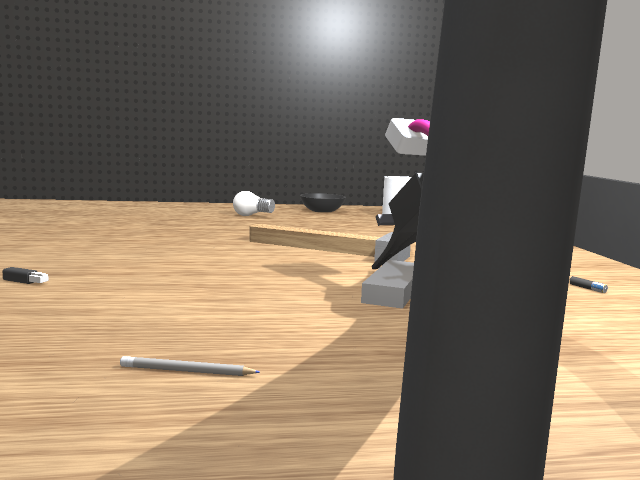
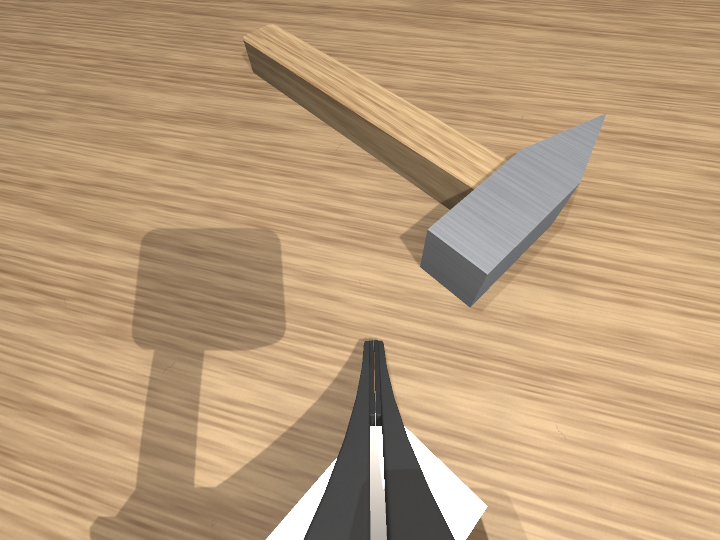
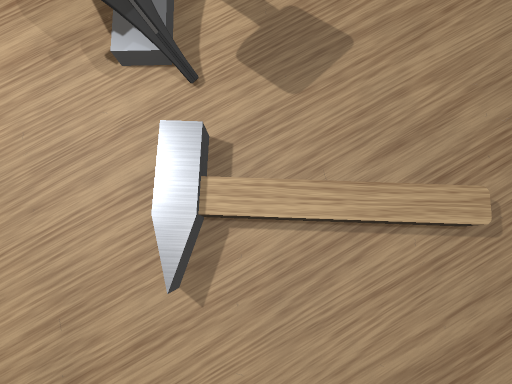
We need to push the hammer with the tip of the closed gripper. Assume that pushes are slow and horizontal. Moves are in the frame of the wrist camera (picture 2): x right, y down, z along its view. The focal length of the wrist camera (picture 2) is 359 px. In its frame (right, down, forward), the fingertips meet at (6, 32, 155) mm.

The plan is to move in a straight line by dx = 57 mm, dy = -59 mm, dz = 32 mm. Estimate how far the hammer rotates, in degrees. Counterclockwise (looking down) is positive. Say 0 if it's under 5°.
0

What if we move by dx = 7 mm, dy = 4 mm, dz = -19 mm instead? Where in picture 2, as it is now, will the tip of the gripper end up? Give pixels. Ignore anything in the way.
(393, 366)
